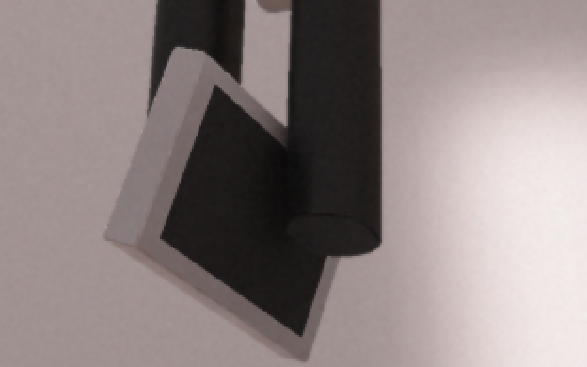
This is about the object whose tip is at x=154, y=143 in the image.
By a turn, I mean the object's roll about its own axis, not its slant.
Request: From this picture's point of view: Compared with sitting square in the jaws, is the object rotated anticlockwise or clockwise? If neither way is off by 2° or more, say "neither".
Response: clockwise
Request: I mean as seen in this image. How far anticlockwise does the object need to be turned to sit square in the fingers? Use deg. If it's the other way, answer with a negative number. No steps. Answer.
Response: 18.0
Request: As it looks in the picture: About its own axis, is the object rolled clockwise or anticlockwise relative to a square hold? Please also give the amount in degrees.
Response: 18.0° clockwise
